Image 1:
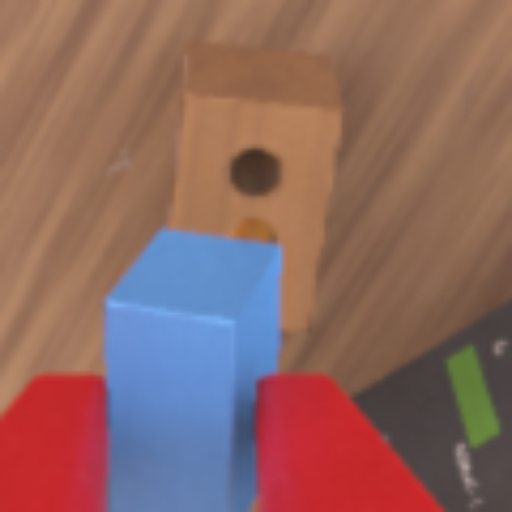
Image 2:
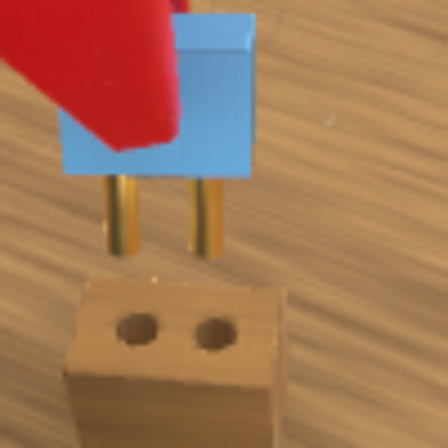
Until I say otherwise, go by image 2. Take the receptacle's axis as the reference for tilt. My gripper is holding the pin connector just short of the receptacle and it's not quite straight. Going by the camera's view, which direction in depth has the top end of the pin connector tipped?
Away from the camera

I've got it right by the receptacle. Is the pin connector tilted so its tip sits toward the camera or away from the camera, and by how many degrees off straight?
Tip toward the camera, 17°

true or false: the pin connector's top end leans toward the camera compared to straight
false

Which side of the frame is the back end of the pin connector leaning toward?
Right

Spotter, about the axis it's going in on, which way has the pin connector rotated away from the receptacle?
Counterclockwise
